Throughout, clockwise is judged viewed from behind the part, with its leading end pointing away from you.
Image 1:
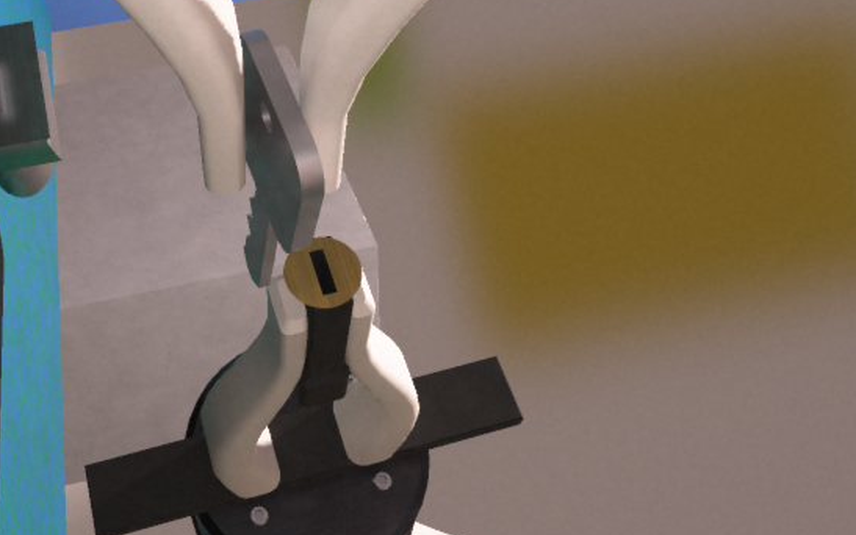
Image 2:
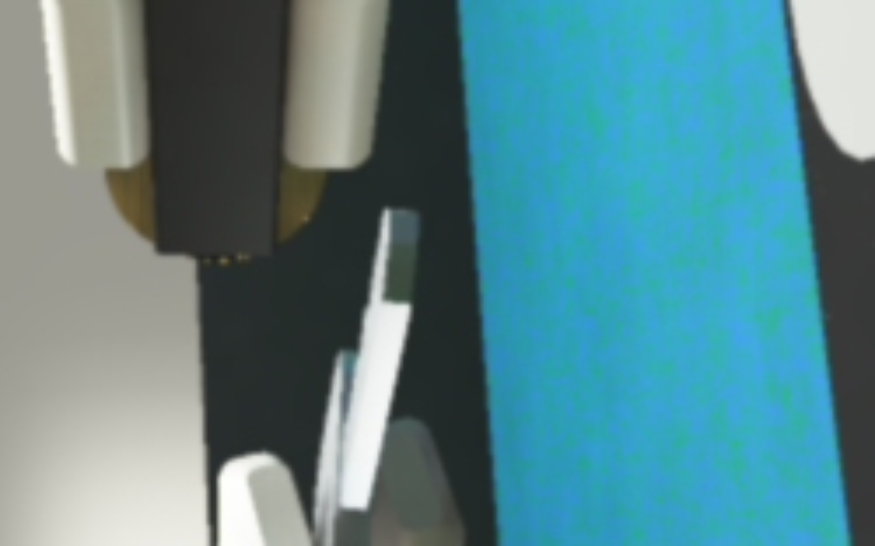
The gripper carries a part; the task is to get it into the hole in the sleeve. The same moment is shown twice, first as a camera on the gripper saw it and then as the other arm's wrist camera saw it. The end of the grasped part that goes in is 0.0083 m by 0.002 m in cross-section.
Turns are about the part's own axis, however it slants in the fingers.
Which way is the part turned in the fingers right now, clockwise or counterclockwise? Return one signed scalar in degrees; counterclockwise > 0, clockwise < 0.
19.7
